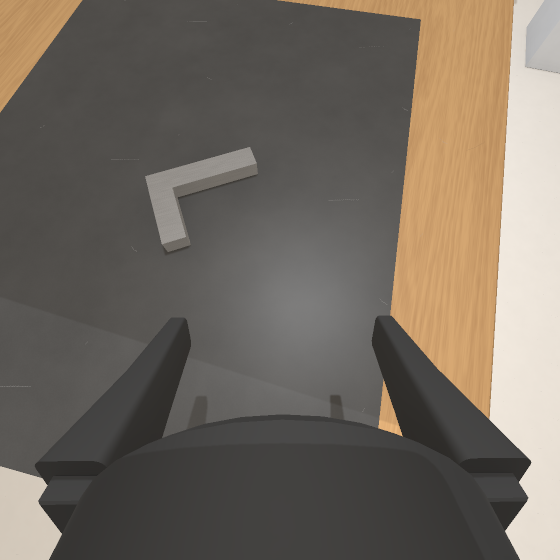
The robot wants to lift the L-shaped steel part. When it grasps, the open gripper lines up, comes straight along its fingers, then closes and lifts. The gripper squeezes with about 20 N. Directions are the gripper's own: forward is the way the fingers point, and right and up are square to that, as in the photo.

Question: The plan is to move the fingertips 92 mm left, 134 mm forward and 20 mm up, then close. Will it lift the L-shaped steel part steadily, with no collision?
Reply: No

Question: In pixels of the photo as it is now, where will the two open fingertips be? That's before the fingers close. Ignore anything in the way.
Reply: [110, 201] and [211, 200]

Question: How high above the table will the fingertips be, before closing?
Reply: 21 mm

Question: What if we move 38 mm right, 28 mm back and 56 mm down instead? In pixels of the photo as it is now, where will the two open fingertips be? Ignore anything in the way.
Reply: [280, 474] and [460, 472]

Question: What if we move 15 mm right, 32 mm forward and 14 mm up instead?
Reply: [231, 267] and [389, 266]

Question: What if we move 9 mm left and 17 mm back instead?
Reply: [154, 359] and [361, 358]

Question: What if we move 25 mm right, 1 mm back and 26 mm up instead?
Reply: [242, 277] and [448, 275]
